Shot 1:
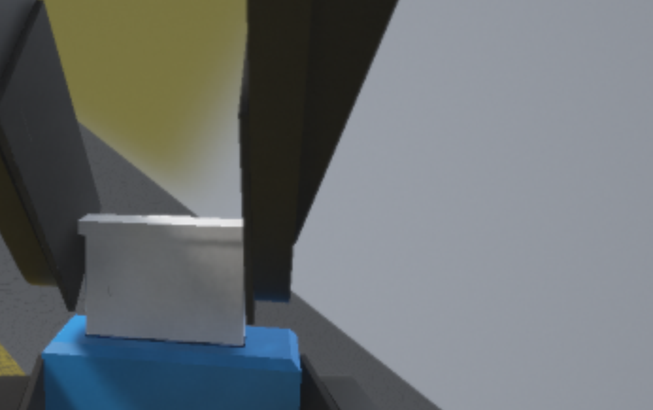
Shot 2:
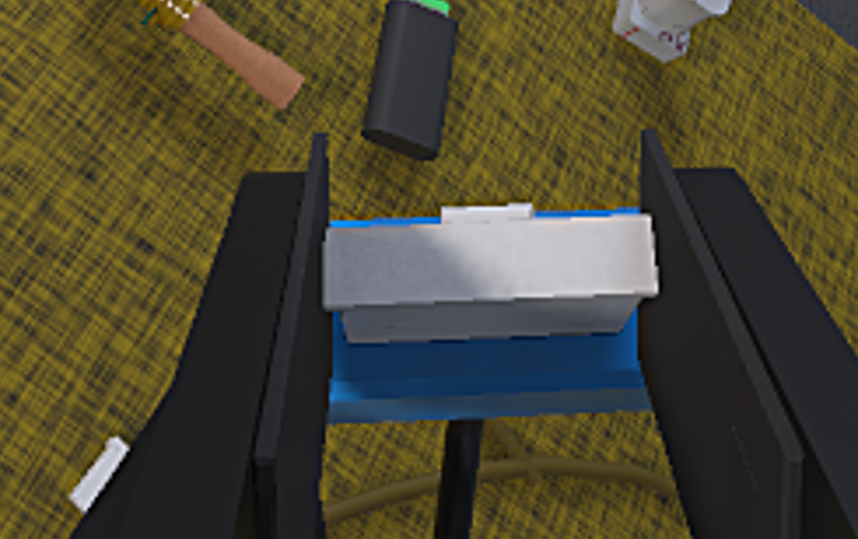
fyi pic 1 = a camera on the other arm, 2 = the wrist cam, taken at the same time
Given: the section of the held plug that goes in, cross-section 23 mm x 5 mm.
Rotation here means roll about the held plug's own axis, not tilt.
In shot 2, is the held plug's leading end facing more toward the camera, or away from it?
Away
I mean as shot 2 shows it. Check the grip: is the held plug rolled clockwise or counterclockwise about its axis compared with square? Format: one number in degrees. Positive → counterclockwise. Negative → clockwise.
+2
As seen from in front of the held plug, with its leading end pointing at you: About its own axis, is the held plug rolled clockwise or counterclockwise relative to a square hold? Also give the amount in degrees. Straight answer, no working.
Clockwise, 2°
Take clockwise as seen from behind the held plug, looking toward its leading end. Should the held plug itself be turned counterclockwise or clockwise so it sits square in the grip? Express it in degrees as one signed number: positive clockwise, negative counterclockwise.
+2
